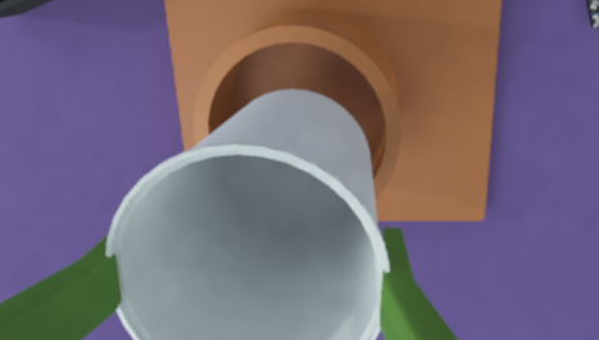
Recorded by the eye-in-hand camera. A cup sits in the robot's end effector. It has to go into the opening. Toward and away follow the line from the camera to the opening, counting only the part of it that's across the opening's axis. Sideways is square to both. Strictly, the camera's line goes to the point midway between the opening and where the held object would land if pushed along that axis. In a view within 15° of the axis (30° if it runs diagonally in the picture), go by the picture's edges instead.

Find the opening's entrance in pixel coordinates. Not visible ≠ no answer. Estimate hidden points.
[297, 135]
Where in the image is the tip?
[296, 165]
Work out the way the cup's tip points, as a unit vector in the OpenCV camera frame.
[0.03, -0.43, 0.90]
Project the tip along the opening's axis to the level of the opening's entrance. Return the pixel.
[300, 155]
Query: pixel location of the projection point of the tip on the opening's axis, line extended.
[293, 144]
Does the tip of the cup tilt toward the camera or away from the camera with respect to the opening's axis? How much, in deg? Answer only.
0°
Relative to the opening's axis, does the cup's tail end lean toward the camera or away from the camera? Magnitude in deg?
0°
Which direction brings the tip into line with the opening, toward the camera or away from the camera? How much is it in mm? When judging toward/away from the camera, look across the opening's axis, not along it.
toward, 6.0 mm
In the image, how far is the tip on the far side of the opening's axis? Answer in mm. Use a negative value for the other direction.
6.0
